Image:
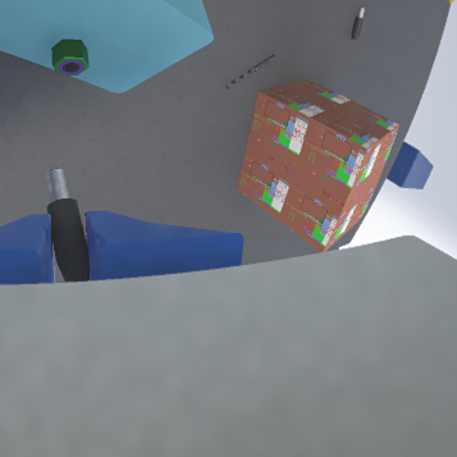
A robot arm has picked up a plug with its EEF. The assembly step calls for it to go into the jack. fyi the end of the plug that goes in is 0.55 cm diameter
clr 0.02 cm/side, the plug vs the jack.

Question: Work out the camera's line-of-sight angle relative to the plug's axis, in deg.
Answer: 61.9°

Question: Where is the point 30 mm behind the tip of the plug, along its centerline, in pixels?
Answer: (75, 271)

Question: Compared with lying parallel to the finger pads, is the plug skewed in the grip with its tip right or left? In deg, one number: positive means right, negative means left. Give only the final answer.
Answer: -7.7

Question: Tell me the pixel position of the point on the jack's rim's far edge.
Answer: (71, 72)

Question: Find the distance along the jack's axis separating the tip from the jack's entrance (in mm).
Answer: 39.2 mm

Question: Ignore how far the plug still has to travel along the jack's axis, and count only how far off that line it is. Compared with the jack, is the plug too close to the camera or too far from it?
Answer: Too close

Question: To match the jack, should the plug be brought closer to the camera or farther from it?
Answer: Farther

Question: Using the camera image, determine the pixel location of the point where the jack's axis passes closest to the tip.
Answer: (78, 176)

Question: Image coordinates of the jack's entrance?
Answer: (71, 67)

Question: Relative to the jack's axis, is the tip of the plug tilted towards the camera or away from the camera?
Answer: Away

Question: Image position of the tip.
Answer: (55, 171)

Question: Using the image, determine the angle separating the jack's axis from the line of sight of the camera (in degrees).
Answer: 56.3°

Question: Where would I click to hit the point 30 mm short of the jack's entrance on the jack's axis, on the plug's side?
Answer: (76, 147)

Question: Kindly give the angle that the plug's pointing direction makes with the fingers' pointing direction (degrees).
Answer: 48.5°

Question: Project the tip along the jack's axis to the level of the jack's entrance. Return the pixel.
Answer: (50, 58)

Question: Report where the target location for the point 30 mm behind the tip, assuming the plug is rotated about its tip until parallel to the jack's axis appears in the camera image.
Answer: (60, 275)

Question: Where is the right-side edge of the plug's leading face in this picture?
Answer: (61, 169)

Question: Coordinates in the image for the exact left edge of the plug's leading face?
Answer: (48, 172)
